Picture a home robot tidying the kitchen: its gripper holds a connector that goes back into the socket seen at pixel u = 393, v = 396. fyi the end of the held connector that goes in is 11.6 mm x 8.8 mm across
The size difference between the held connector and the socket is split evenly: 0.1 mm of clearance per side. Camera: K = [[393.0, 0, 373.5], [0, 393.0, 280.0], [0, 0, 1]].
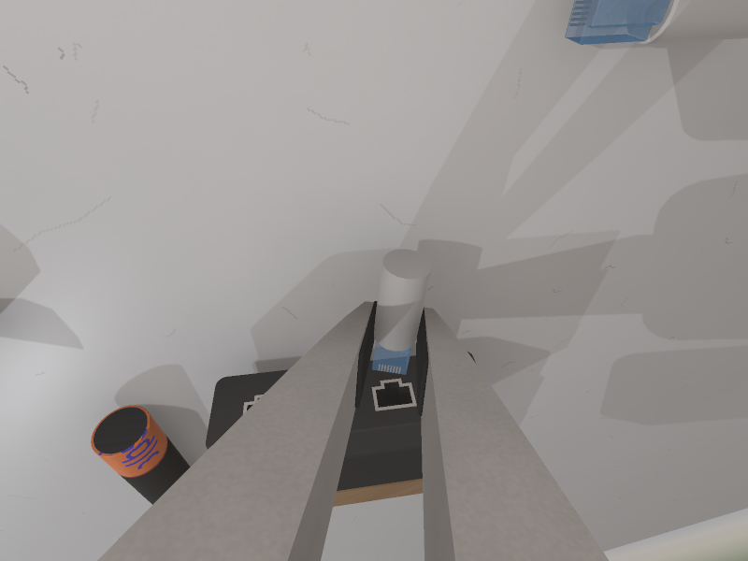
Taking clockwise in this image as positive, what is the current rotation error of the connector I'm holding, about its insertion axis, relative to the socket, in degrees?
+15°

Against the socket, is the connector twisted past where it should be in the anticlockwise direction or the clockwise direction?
clockwise

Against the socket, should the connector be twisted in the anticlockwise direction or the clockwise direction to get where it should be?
anticlockwise

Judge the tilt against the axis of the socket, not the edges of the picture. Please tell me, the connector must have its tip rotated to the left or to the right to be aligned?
To the right.

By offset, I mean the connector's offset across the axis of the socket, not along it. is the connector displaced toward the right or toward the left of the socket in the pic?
toward the left

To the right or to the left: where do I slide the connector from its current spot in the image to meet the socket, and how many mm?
To the right, 2.3 mm

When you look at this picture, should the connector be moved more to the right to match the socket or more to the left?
right

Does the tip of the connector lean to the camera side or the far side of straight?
It leans to the camera side, by 4°.

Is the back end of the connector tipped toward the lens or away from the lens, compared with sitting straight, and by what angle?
Away from the lens, 4°

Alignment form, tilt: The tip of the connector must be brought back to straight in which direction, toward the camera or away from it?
The tip must be brought back 4° away from the camera.

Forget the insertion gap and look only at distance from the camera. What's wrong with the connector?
Too far from the camera.

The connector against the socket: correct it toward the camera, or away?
toward the camera

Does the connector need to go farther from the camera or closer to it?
Closer to the camera, by 7.8 mm.
